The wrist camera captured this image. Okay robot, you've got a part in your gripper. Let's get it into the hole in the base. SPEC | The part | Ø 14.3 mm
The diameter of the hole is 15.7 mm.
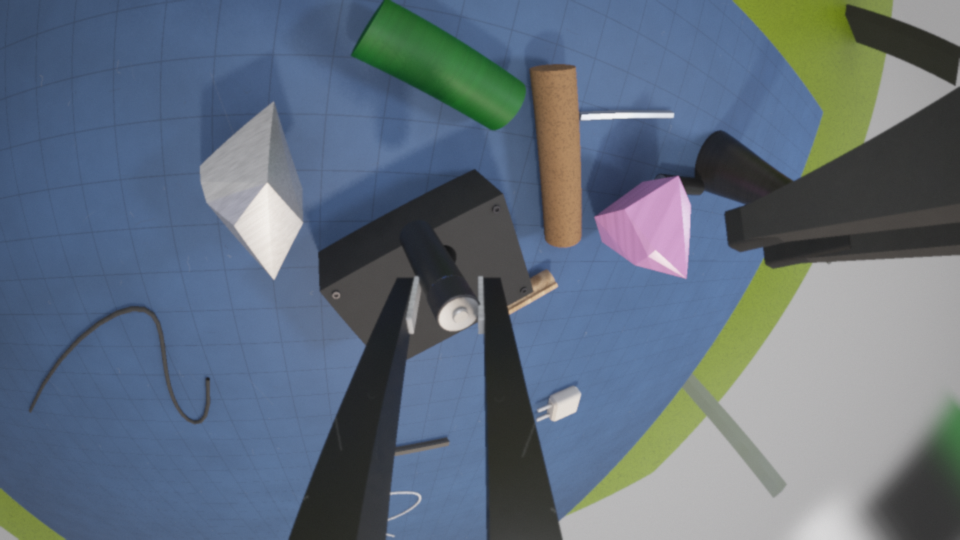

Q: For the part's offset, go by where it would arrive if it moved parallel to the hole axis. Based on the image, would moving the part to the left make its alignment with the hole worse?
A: Yes
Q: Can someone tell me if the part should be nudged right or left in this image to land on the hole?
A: It should be nudged right.
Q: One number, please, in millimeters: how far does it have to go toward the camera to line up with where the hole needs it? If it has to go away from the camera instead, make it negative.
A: -23 mm
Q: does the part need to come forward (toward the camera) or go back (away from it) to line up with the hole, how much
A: back, 23 mm
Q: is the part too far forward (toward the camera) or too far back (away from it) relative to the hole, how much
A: too far forward, 23 mm
